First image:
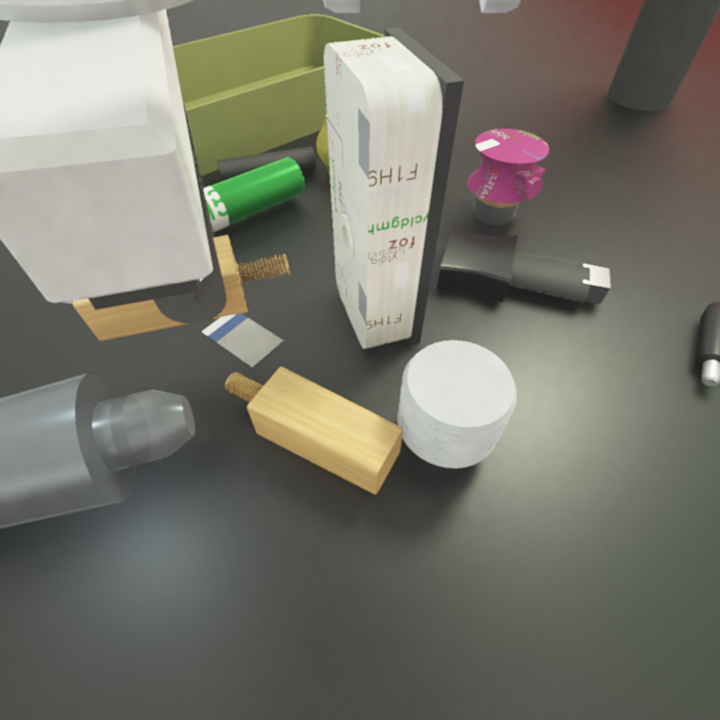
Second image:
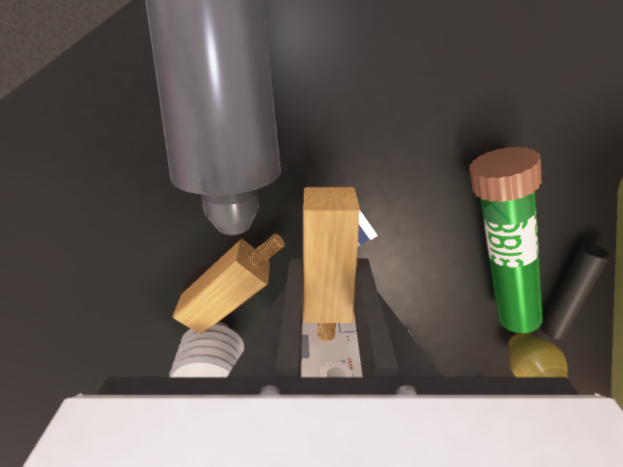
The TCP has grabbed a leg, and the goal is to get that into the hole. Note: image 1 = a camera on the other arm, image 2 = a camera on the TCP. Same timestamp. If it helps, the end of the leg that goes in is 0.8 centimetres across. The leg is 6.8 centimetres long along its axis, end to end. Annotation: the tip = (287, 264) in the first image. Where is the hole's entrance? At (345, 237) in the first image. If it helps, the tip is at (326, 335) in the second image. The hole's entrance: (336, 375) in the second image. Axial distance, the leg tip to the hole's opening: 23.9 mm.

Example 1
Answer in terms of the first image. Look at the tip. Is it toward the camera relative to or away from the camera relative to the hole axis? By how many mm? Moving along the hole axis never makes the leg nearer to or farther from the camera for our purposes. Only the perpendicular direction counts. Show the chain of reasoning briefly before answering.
The first image: tip at (287, 264), hole at (345, 237)
The second image: tip at (326, 335), hole at (336, 375)
Let g be the gap along the axis, d the offset away from the first image's camera, and s the offset downward in the first image
s ≈ 5.5 mm
In the first image it looks 22.8 mm out along the axis: 0.98 g + 0.22 d = 22.8
In the second image it looks -5.4 mm across the axis (right is positive): 0.69 d - 0.73 s = -5.4
Solving: g = 23.7 mm, d = -2.0 mm
=> 2.0 mm toward
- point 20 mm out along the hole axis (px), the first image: (293, 247)
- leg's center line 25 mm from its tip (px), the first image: (217, 278)
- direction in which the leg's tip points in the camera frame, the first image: [0.95, -0.24, 0.19]
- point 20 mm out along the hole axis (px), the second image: (337, 346)
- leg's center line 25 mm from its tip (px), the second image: (327, 292)
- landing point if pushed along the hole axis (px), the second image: (325, 370)
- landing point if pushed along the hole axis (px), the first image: (349, 251)

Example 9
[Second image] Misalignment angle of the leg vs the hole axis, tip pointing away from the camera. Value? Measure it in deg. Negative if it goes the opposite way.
0
